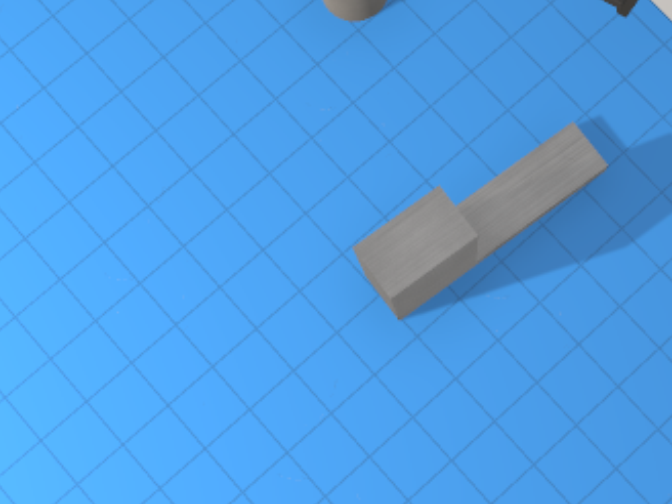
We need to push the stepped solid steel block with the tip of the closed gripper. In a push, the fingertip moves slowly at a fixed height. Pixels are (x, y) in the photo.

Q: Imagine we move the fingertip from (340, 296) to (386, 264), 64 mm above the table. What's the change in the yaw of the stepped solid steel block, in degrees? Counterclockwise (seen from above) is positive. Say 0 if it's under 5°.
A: 0
